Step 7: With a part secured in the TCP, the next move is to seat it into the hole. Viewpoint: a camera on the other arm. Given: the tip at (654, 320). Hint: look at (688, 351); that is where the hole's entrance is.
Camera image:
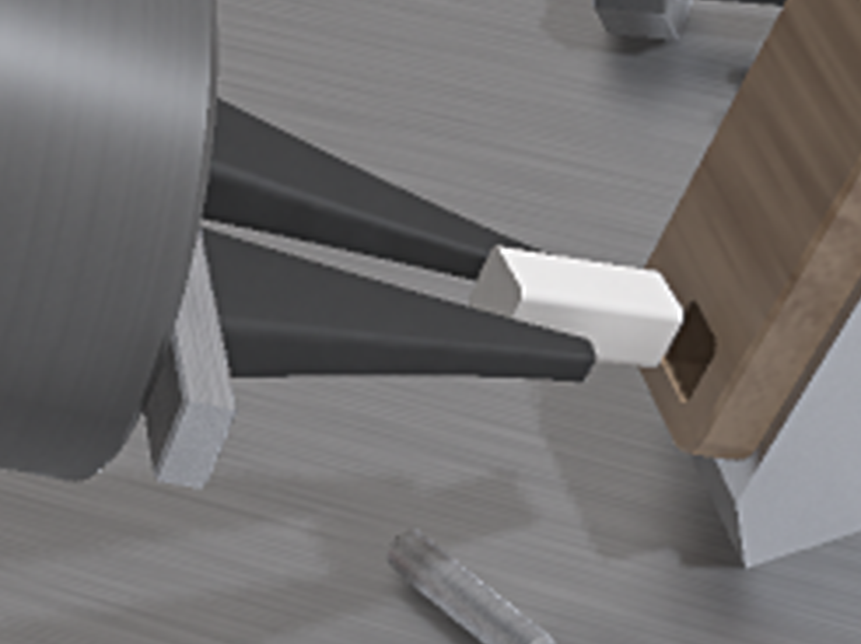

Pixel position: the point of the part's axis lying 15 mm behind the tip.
(565, 307)
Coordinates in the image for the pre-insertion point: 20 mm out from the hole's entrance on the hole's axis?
(566, 327)
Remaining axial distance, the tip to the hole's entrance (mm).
6.1 mm
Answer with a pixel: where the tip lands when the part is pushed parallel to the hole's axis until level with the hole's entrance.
(691, 327)
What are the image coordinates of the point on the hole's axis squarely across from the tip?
(652, 344)
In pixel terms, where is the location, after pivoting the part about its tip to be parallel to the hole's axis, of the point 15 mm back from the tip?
(561, 300)
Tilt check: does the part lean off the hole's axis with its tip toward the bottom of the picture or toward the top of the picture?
up
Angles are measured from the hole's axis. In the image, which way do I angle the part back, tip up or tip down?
Tip down
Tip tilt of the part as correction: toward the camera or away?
As correction, the tip should be tilted 5° toward the camera.
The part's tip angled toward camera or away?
away
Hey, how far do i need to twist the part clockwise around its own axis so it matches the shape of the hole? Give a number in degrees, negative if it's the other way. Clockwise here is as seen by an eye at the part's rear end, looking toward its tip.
0
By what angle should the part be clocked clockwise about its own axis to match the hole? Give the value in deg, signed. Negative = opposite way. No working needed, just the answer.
0
